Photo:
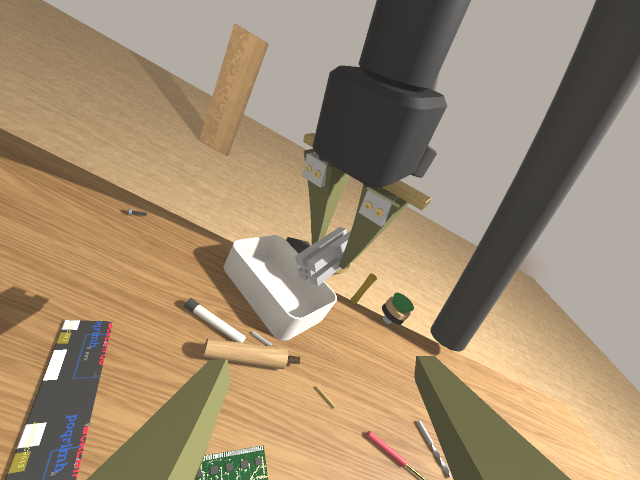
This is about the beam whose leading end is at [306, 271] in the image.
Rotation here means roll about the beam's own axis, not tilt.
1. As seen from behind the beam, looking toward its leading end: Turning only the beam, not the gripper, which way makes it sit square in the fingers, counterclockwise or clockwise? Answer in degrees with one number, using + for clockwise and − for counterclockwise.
-22

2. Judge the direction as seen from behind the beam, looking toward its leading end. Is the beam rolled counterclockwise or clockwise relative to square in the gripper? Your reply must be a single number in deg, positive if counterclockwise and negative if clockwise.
-22

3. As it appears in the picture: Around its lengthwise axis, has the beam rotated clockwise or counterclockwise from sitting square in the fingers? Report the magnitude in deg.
counterclockwise, 22°

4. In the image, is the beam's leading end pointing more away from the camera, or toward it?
toward
